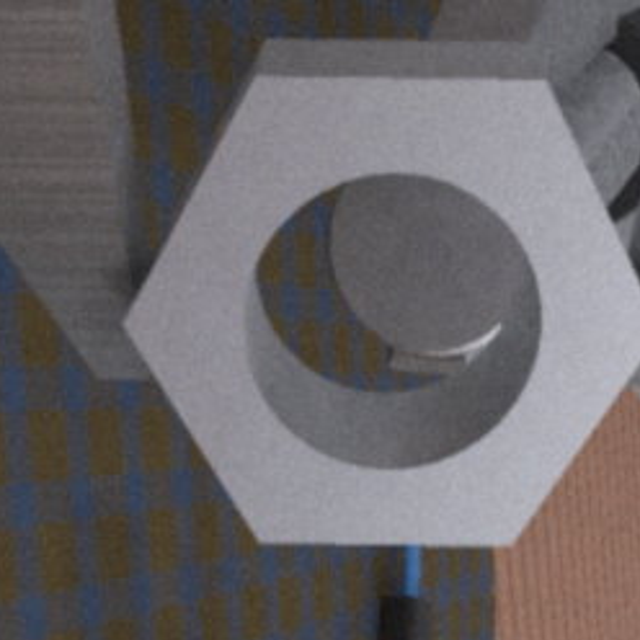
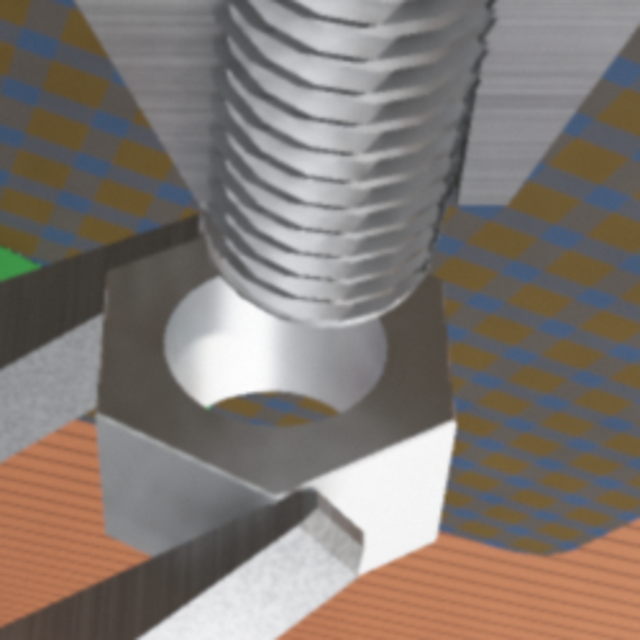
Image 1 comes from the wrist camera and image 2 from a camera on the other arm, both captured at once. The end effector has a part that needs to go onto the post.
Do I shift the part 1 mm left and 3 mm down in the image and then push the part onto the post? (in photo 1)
Not yet. Tilt the part's rear end 16 degrees left, pivoting on its leading end. Then make that move, and slide it straight on.
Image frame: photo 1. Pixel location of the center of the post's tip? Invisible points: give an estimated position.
(429,248)
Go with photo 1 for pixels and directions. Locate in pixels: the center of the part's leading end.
(386,264)
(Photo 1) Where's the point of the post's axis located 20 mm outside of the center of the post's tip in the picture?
(378,292)
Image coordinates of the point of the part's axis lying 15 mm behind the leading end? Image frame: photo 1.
(390,309)
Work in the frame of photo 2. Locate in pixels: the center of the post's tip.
(319,226)
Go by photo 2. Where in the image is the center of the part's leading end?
(276,343)
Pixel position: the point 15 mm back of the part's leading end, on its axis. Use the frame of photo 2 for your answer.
(272,434)
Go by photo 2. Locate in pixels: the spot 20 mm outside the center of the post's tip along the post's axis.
(305,327)
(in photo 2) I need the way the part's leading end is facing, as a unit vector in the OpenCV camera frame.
[0.04, -0.58, -0.81]
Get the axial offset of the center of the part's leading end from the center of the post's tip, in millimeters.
22
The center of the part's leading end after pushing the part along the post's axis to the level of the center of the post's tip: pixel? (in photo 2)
(288,235)
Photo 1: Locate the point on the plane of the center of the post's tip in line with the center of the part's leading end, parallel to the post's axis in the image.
(441,218)
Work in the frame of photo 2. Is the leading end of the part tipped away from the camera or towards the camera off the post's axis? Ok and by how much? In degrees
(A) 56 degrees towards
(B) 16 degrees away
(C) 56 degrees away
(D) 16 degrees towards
B
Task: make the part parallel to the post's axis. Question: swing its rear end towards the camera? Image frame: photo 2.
No
